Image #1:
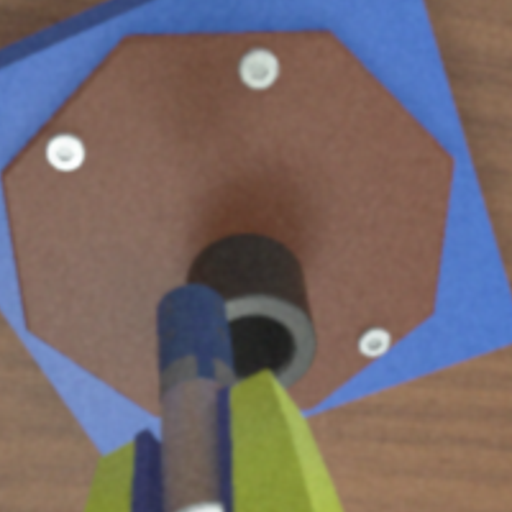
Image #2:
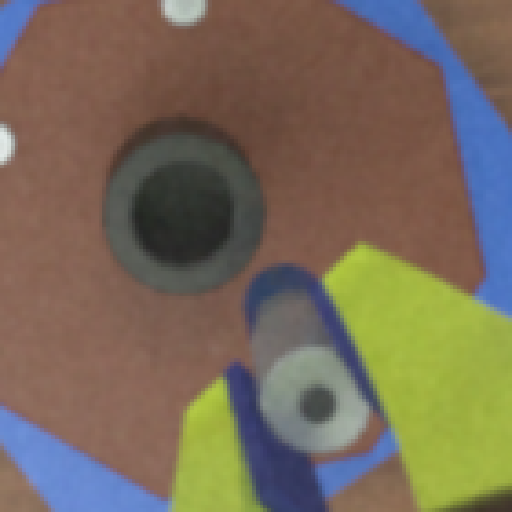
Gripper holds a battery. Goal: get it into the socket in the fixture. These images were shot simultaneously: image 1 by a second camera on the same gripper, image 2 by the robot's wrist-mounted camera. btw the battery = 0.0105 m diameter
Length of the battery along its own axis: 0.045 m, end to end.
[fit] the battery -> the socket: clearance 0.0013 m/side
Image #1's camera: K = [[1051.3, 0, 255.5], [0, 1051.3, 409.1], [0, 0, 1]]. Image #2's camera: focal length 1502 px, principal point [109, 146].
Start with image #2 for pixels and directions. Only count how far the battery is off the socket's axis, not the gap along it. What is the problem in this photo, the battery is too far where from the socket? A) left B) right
B
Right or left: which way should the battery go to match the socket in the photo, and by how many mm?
Left, 12.4 mm
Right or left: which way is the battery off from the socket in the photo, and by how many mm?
Right, 12.4 mm
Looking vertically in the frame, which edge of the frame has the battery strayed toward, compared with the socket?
The bottom edge
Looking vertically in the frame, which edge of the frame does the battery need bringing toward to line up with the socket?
The top edge
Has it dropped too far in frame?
Yes
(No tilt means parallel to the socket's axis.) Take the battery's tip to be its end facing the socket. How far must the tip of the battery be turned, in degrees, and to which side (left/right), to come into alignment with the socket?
1.7 degrees, left
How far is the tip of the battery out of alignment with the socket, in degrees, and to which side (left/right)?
1.7 degrees, right
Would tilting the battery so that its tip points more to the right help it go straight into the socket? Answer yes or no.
no
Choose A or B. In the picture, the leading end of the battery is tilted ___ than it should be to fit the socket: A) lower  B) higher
A
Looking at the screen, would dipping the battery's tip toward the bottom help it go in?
No
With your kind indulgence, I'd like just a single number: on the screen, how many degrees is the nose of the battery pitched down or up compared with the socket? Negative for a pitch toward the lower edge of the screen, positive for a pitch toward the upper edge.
-2.0°
